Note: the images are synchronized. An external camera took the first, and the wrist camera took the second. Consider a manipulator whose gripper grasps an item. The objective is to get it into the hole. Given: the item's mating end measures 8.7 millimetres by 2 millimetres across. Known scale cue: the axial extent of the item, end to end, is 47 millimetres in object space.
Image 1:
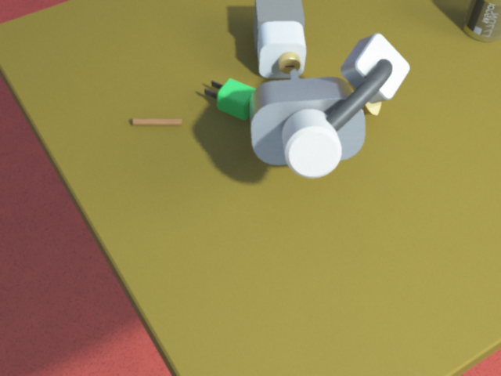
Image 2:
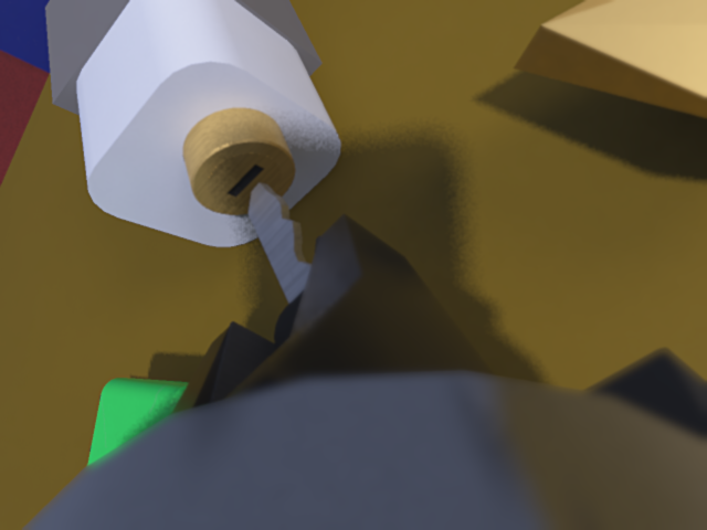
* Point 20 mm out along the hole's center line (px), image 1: [291, 81]
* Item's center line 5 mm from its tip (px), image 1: [294, 73]
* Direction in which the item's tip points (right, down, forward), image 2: [-0.43, -0.79, 0.43]
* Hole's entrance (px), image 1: [289, 66]
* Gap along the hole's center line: 5.9 mm
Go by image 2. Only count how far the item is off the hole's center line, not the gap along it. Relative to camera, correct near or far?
Far
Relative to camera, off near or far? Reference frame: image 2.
Near
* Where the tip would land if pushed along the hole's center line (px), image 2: [252, 166]
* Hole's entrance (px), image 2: [245, 180]
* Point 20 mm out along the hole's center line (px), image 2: [271, 258]
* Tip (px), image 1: [294, 69]
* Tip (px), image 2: [259, 188]
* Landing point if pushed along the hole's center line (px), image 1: [293, 65]
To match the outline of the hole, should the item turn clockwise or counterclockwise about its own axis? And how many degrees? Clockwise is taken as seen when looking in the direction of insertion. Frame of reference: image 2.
Clockwise, 5.1°
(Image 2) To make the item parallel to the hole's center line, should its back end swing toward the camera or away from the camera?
Toward
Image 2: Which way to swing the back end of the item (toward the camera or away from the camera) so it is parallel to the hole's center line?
Toward
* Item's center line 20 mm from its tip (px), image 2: [300, 272]
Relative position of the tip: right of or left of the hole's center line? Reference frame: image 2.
Right
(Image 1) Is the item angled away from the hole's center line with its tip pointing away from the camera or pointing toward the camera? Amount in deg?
Toward, 7.3°
